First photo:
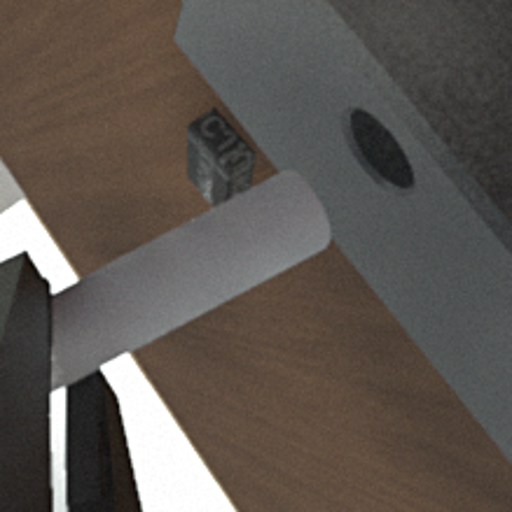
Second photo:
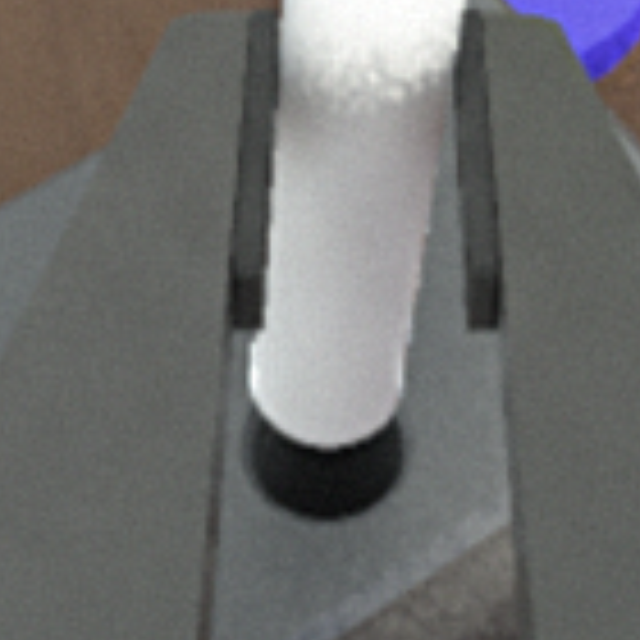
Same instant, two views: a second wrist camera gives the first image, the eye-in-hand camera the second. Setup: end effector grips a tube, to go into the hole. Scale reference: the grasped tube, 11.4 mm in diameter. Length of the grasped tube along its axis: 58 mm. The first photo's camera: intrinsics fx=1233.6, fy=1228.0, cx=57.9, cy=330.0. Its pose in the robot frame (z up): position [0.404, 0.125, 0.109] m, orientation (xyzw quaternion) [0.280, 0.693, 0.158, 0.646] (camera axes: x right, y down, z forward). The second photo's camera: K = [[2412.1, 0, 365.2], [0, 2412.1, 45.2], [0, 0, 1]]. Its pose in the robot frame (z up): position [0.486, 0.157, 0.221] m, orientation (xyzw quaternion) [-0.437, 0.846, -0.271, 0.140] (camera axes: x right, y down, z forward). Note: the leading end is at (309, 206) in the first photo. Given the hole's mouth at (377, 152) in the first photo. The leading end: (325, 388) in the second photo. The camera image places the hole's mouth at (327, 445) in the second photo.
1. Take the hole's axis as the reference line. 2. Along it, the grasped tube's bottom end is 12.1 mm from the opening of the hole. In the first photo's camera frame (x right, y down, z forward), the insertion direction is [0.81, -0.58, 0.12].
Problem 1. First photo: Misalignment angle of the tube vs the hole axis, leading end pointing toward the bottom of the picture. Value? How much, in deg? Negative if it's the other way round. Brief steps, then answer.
Leading end at (309, 206)
30 mm back along its center line: (106, 314)
If it were straight, that would be at (124, 340)
The difference has a component of 31.7 px toward the top of the picture
At about 7.81 px/mm, that's 31.7 / 7.81 = 4.1 mm
Its tail end leans asin(4.1 / 30) = 8° that way, so its leading end points toward the bottom of the picture
Final answer: 8
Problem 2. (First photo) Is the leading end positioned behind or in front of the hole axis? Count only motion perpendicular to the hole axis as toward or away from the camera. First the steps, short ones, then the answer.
The first photo: leading end at (309, 206), hole at (377, 152)
The second photo: leading end at (325, 388), hole at (327, 445)
Let g be the gap along the axis, d the offset away from the first photo's camera, and s the offset downward in the first photo
s ≈ 0.6 mm
In the first photo it looks 10.7 mm out along the axis: 0.92 g + 0.39 d = 10.7
In the second photo it looks 4.3 mm out along the axis: 0.44 g + 0.8 d - 0.41 s = 4.3
Solving: g = 12.0 mm, d = -0.9 mm
Final answer: In front
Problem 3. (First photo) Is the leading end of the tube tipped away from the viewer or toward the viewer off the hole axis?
Toward
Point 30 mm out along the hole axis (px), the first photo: (196, 283)
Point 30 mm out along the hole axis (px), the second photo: (322, 256)
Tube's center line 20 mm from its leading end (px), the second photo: (345, 226)
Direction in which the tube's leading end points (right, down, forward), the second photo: [-0.08, 0.68, 0.73]
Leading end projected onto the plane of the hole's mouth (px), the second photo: (327, 458)
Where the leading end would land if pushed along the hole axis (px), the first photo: (382, 154)
